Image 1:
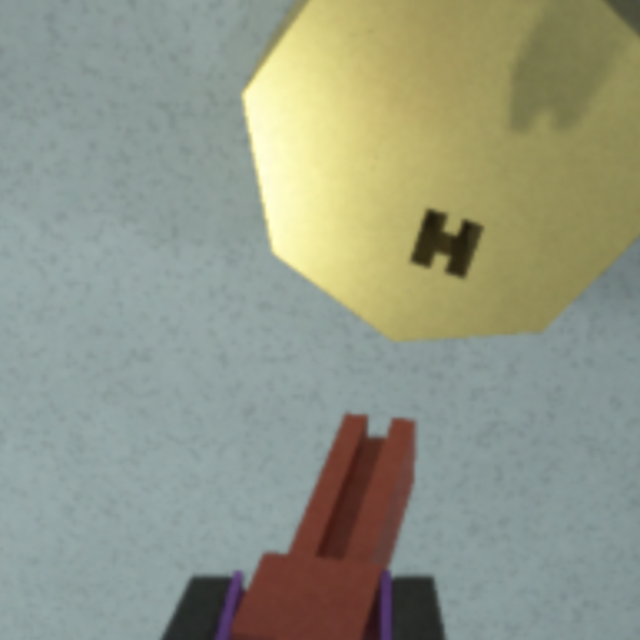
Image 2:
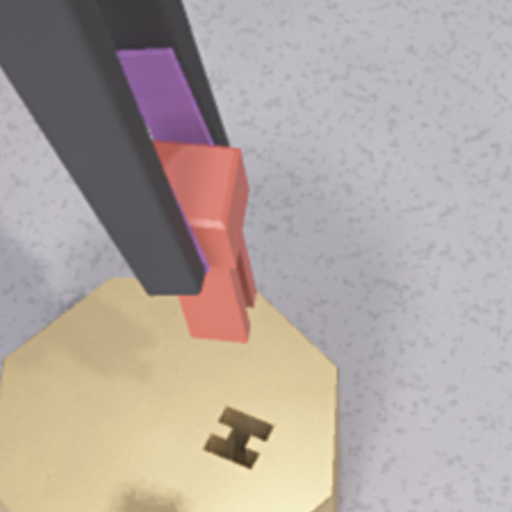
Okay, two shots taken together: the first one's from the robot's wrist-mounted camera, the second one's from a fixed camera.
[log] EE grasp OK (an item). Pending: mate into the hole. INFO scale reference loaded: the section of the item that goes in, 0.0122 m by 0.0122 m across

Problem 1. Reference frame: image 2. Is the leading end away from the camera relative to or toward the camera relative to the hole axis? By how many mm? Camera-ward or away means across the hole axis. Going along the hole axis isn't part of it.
toward, 9.1 mm

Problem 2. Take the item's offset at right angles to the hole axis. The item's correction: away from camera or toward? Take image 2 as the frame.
Away from the camera.

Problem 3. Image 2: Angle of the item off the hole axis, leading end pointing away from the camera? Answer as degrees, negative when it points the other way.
5.6

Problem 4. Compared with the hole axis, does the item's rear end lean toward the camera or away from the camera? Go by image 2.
toward

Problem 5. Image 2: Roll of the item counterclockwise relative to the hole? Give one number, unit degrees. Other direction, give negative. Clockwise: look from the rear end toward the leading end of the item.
16.5

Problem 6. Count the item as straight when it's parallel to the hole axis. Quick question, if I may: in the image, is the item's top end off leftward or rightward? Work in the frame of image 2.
It is off 3.7° leftward.

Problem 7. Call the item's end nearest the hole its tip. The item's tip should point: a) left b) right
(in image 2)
a
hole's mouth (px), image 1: (446, 244)
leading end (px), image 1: (381, 444)
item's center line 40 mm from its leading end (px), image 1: (330, 591)
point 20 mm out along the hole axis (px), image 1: (443, 287)
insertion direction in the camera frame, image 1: [0.07, -0.66, 0.75]
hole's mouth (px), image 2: (238, 437)
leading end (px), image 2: (224, 315)
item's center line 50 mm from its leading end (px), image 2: (195, 208)
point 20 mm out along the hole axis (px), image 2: (234, 398)
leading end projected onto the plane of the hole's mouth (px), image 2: (242, 471)
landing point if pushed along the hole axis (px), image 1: (406, 253)
